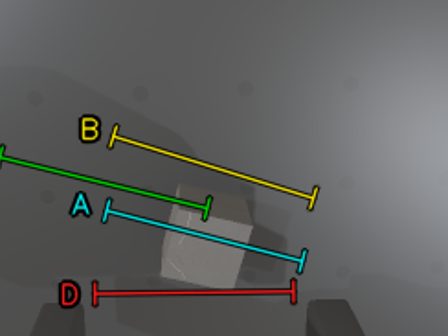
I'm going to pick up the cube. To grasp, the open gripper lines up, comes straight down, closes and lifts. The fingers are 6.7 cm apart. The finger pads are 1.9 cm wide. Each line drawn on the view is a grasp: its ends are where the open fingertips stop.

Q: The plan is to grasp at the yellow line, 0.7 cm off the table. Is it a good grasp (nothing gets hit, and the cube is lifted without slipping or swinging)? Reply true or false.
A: false
